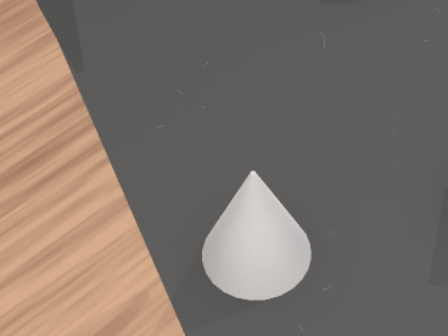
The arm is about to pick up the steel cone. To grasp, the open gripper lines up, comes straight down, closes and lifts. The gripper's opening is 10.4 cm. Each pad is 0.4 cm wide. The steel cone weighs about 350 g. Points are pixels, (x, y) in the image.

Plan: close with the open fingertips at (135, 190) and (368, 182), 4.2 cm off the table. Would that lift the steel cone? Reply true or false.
false
